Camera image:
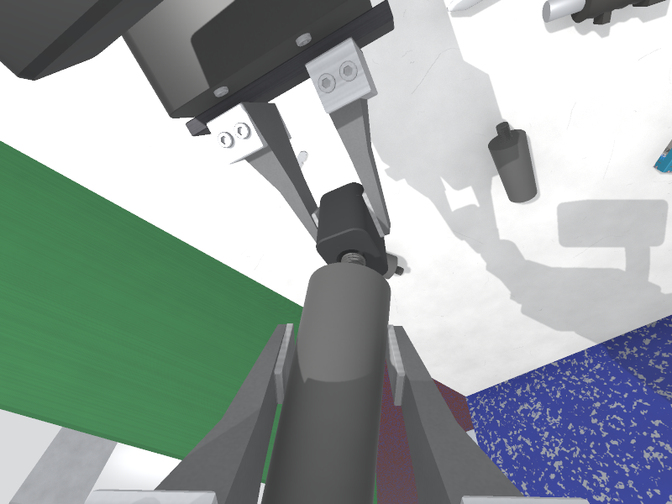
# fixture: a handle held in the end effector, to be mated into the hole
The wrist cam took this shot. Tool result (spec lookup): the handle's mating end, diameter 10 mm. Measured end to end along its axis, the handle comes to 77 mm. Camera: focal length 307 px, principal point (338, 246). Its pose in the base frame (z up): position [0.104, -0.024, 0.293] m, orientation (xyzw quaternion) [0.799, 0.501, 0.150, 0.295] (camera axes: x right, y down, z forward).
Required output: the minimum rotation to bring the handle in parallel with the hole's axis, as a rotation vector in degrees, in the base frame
[-7, 3, 1]
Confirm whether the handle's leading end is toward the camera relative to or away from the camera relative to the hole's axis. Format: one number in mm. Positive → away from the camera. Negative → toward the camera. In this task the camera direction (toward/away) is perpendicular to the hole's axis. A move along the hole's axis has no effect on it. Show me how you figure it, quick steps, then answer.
Leading end at (353, 260), hole at (351, 259)
Gap along the axis ≈ 3.8 mm
Pushed straight in, it lands at (353, 253)
Its miss has a component of 6.0 px toward the camera
Scale that way ≈ 1.68 px/mm
Offset = 6.0 / 1.68 = 3.6 mm
Answer: -3.6
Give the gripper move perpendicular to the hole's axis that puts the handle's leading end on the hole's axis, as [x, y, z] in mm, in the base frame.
[2.9, -2.3, -0.3]
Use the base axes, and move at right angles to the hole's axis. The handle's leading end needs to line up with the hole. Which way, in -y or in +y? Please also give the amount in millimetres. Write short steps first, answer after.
Move right ≈ -0.9 mm, along [0.41, 0.91, -0.04]
Move away from the camera ≈ 3.6 mm, along [0.91, -0.41, -0.11]
y: -0.9 × 0.91 + 3.6 × -0.41 = -2.3 mm
Answer: -y, 2.3 mm
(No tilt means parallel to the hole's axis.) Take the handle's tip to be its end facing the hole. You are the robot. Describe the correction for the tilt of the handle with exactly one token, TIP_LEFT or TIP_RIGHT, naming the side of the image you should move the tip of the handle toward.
TIP_LEFT
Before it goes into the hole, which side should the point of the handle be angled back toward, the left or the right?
It should be angled back toward the left.
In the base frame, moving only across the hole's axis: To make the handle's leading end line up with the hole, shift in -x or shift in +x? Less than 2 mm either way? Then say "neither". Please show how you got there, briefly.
Move right ≈ -0.9 mm, along [0.41, 0.91, -0.04]
Move away from the camera ≈ 3.6 mm, along [0.91, -0.41, -0.11]
x: -0.9 × 0.41 + 3.6 × 0.91 = 2.9 mm
Answer: +x
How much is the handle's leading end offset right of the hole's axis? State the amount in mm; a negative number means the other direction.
0.9
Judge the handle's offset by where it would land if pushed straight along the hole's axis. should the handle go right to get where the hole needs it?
no
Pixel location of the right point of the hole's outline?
(365, 259)
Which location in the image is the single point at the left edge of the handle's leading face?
(341, 259)
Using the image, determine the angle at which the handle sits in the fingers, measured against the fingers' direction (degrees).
24 degrees
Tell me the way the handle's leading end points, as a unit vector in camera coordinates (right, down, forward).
[0.14, -0.70, 0.70]
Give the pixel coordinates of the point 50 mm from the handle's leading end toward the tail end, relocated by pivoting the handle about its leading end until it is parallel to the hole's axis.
(357, 391)
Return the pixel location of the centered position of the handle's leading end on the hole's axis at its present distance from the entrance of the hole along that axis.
(351, 266)
